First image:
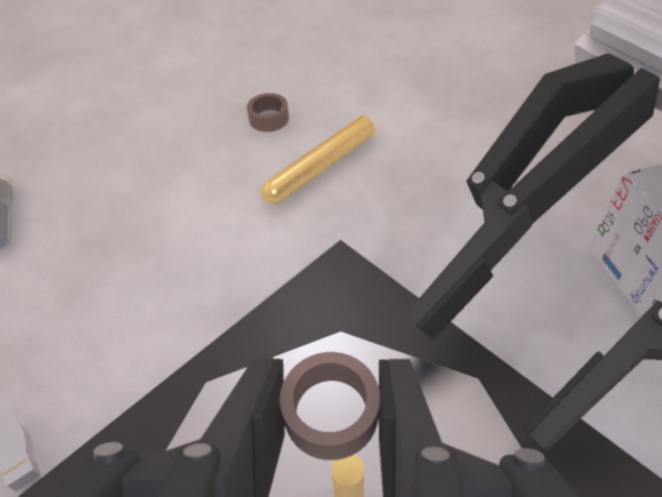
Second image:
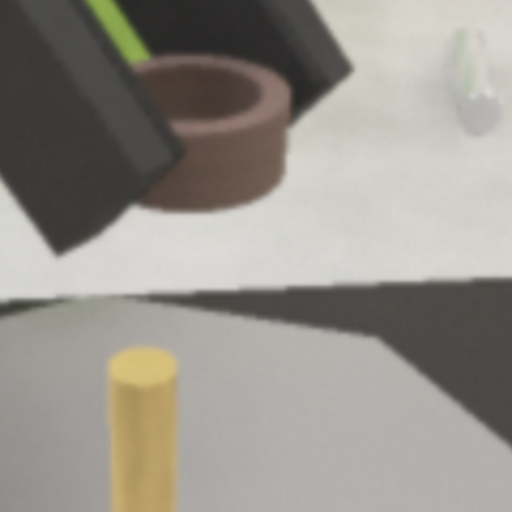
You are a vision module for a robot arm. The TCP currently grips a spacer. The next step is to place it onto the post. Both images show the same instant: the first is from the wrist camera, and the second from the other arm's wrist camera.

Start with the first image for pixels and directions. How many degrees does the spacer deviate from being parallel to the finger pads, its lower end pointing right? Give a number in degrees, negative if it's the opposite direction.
0
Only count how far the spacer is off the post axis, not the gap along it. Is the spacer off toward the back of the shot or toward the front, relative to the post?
Toward the back
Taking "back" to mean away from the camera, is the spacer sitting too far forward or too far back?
too far back
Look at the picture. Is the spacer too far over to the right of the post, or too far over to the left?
left
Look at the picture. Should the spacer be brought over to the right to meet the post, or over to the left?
right
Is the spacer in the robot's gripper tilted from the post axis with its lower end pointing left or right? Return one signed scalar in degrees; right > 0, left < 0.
0
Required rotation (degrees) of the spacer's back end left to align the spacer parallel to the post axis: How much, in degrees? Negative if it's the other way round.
0
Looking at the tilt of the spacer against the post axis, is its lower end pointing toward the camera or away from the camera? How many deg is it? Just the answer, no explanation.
0°
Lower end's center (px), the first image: x=331, y=413
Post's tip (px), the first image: x=347, y=469
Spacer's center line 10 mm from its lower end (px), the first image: x=329, y=396
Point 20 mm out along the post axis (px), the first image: x=346, y=444
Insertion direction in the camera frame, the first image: [0.04, 0.63, 0.78]
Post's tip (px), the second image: x=143, y=366
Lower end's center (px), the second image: x=188, y=170
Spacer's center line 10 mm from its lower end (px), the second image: x=189, y=94
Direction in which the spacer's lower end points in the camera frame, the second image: [0.01, 0.81, 0.59]
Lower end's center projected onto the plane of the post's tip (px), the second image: x=185, y=365
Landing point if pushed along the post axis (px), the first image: x=334, y=453
